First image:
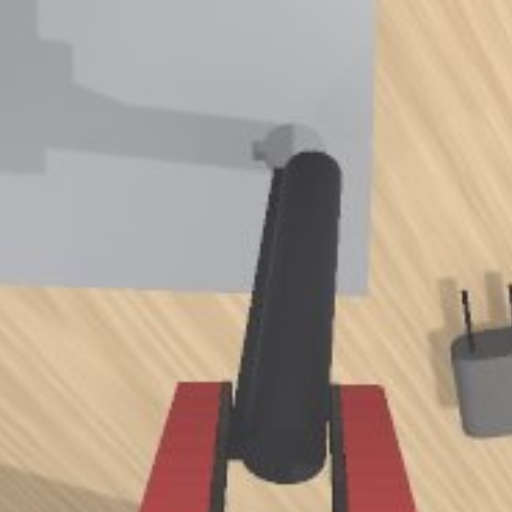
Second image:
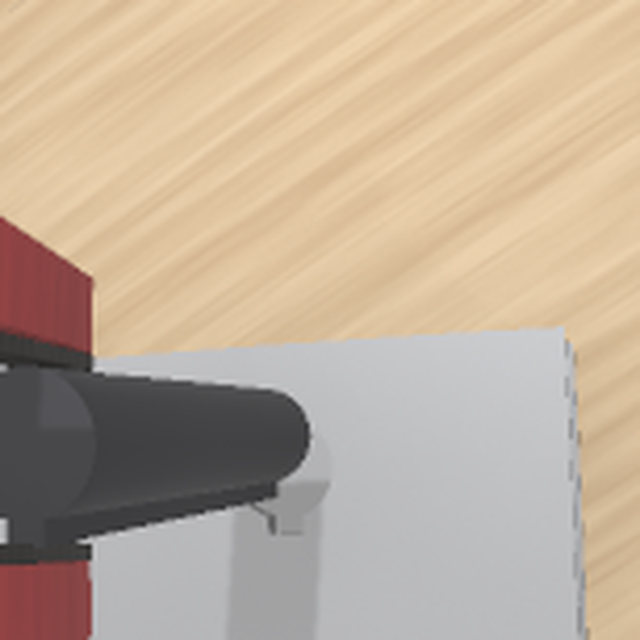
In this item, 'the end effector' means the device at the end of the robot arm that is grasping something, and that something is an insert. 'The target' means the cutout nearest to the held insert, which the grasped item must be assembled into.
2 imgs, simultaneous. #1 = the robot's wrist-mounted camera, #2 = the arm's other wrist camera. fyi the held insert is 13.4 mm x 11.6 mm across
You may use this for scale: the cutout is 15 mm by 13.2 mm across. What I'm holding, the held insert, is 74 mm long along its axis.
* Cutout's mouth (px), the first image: [294, 151]
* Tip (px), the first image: [312, 176]
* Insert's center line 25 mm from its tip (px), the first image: [304, 249]
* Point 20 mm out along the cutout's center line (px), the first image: [286, 204]
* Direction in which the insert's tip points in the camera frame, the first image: [0.05, -0.55, 0.84]
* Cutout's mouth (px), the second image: [282, 468]
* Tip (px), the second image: [264, 436]
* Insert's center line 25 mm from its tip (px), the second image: [207, 437]
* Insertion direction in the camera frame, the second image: [0.18, -0.07, 0.98]
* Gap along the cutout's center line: 9.3 mm
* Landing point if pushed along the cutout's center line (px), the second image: [282, 435]
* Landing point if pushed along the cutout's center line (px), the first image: [314, 153]
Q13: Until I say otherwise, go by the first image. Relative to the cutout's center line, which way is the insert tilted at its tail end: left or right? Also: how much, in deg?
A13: 0°
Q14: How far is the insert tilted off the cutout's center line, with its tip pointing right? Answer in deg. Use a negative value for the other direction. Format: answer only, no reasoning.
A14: 0
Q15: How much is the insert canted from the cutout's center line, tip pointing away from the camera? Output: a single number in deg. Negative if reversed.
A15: 0
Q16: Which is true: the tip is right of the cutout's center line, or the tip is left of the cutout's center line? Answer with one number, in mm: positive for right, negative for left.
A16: +4.3
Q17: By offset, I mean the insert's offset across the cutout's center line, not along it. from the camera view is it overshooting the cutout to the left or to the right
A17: to the right
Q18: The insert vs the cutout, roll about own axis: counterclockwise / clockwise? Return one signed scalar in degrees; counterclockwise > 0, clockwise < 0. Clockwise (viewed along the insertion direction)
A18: -2
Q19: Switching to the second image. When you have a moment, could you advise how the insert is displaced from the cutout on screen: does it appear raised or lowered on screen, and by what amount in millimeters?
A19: Raised, 4.3 mm
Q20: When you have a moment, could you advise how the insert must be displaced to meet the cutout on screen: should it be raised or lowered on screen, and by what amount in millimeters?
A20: Lowered, 4.3 mm
